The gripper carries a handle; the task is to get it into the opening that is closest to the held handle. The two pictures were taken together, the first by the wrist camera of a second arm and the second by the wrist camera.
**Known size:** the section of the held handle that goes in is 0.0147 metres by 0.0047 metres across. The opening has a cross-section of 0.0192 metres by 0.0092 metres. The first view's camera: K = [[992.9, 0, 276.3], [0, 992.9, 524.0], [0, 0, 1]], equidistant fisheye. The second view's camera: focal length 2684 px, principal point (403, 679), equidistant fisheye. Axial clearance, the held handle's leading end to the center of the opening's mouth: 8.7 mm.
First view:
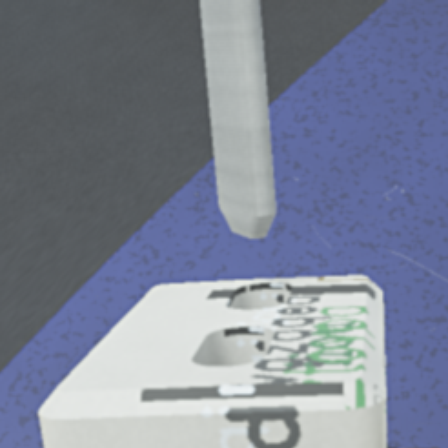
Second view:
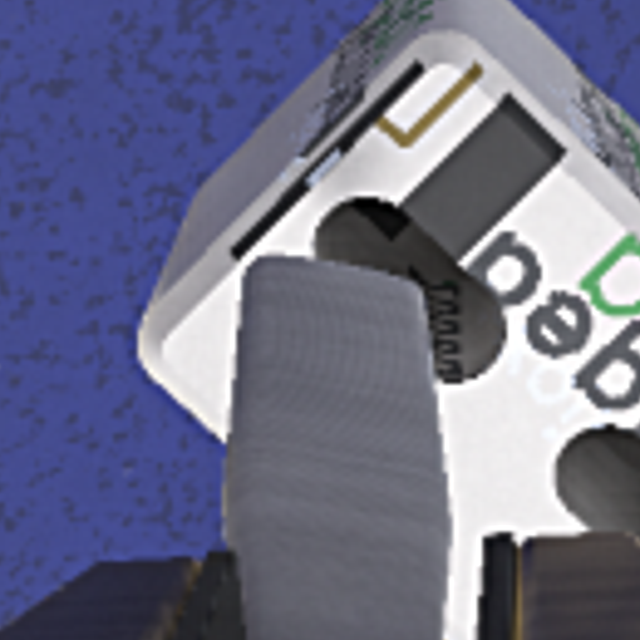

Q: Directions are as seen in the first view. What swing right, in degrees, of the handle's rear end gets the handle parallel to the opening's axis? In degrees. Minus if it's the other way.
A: +0.7

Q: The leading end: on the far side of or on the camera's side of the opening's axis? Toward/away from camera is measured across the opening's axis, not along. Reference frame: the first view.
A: Far side

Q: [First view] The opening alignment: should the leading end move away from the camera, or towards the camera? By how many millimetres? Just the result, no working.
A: 6.7 mm towards

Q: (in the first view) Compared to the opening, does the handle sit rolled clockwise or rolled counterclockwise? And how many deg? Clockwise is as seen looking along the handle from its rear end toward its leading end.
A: 32.0° counterclockwise

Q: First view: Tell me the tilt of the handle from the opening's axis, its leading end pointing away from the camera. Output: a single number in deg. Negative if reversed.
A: +3.7

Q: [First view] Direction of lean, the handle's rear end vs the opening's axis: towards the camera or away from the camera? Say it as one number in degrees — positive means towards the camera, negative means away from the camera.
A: +3.7
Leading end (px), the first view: (249, 233)
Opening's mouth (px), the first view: (259, 295)
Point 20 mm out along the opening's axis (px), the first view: (250, 166)
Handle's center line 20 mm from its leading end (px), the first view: (238, 108)
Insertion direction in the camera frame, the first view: [0.06, 0.90, 0.43]
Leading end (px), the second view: (333, 279)
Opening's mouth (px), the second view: (409, 290)
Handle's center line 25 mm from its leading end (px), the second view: (335, 381)
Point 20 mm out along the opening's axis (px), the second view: (405, 355)
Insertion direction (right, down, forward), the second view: [0.02, -0.39, 0.92]
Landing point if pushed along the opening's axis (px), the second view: (338, 253)
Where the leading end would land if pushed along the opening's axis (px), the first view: (252, 286)

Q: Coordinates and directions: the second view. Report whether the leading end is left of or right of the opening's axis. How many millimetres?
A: 5.9 mm left

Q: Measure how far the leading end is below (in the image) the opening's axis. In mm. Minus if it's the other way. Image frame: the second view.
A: -3.2
